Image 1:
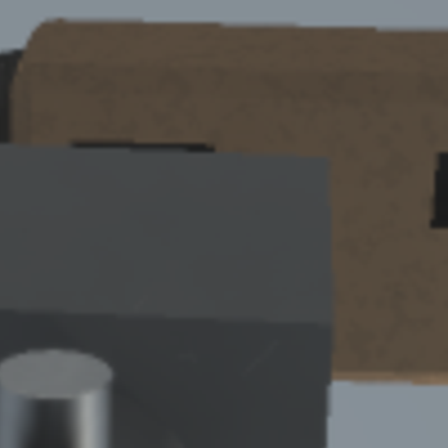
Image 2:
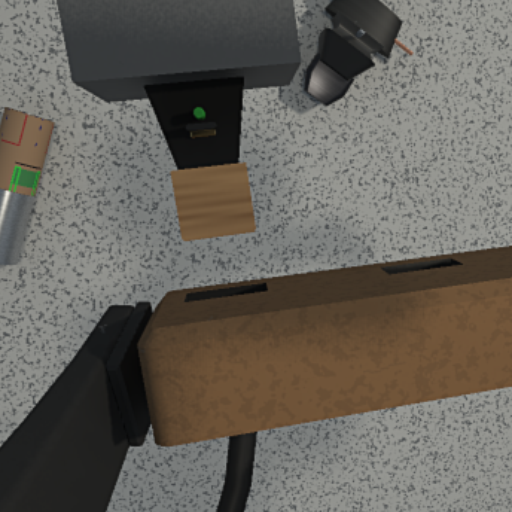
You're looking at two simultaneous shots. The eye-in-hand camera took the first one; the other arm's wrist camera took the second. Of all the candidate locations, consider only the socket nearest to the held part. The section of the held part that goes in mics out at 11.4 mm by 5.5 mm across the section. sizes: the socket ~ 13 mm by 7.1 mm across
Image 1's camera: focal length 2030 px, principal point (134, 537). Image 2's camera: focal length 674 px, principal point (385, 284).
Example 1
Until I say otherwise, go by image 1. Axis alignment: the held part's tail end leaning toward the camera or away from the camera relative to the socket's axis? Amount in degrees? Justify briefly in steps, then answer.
Leading end at (138, 206)
30 mm back along its center line: (108, 337)
If it were straight, that would be at (114, 352)
The difference has a component of 13.0 px toward the camera
At about 12.5 px/mm, that's 13.0 / 12.5 = 1.0 mm
Its tail end leans asin(1.0 / 30) = 2° that way, so its leading end points away from the camera
=> Toward, 2°
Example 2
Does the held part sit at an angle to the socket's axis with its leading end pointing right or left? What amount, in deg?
Right, 1°
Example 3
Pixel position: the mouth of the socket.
(141, 180)
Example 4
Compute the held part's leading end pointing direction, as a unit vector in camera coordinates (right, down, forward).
[0.07, -0.46, 0.88]
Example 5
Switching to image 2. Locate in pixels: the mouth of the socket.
(226, 292)
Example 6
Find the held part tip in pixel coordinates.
(220, 235)
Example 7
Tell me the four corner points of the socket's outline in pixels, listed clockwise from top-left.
(186, 293), (266, 282), (268, 290), (183, 302)
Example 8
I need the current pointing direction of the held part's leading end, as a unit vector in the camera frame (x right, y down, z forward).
[0.12, 0.98, 0.18]
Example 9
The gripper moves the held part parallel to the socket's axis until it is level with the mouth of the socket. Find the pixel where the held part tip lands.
(228, 290)
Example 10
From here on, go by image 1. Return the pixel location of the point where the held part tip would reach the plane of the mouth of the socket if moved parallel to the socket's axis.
(144, 170)
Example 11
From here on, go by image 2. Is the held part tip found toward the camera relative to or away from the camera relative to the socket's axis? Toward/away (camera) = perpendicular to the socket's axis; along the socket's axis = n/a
Away
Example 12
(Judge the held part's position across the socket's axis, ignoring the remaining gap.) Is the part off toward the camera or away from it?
away
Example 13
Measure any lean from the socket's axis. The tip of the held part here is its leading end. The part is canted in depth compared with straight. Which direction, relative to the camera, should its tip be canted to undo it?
Away from the camera
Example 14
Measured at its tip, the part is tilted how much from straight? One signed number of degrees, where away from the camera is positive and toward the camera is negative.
-2°
